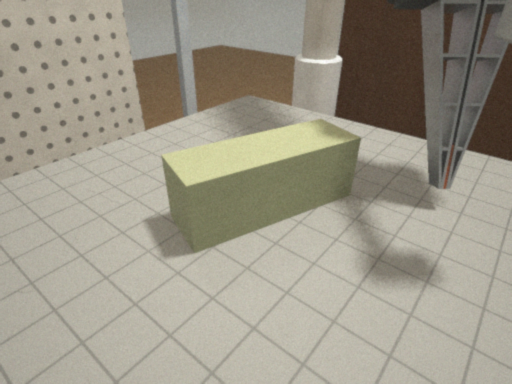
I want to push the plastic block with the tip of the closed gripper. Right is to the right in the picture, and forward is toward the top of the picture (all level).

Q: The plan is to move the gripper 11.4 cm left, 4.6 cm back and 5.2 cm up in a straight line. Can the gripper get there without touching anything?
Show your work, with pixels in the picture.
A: Path of the gripper's tip: [439, 186] to [299, 148]
Height above the table: 1.6 cm to 6.7 cm
Nothing is in the way.
Answer: Yes
